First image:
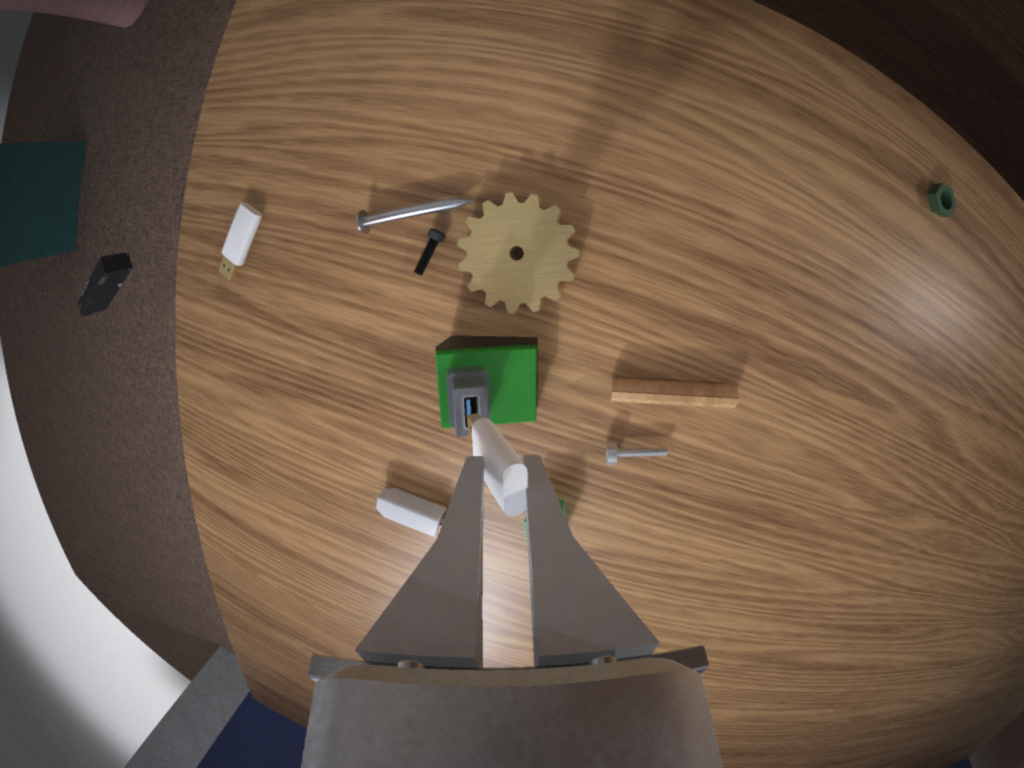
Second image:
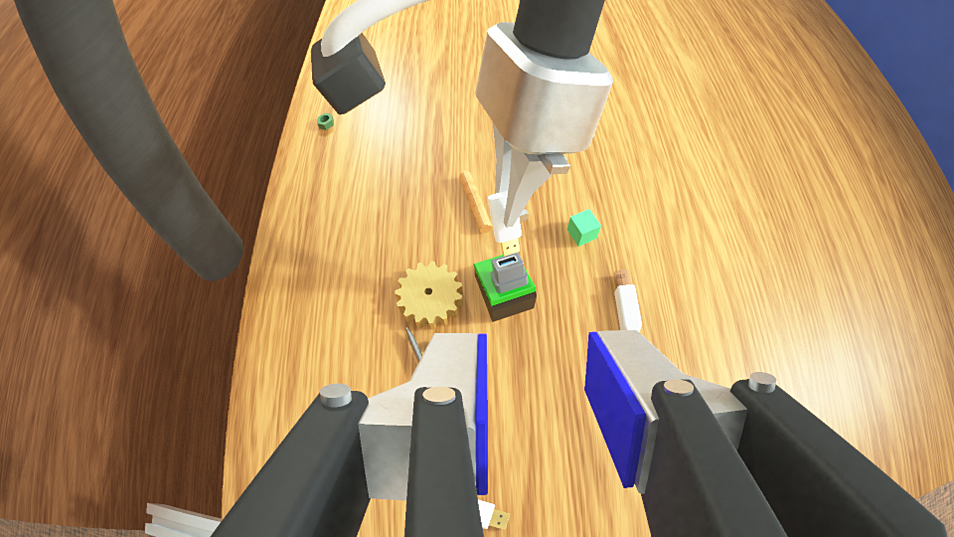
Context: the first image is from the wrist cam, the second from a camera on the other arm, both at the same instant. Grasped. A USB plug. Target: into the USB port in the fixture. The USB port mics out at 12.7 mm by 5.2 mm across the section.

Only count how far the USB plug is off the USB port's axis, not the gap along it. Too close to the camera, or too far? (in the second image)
Too far.
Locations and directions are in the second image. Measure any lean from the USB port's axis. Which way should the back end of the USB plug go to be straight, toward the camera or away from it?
Toward the camera, by 10°.
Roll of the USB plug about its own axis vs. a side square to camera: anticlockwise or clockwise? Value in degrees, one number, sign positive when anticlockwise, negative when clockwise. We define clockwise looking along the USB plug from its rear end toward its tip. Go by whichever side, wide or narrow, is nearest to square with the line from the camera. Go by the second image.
14
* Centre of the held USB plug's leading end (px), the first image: [473, 428]
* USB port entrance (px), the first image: [471, 412]
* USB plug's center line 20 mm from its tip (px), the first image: [489, 452]
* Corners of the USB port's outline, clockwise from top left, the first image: [463, 397], [477, 396], [478, 426], [465, 427]
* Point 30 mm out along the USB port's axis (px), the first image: [478, 447]
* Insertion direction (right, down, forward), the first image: [-0.16, -0.32, 0.93]
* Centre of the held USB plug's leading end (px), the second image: [511, 252]
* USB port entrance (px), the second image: [507, 261]
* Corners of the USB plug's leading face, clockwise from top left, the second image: [502, 253], [518, 248], [520, 251], [504, 256]
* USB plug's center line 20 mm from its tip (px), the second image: [506, 227]
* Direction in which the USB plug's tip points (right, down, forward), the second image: [0.18, 0.82, 0.54]
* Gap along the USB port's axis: 0.70 cm
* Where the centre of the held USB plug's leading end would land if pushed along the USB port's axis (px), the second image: [512, 259]
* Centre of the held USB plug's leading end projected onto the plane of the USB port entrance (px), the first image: [472, 421]
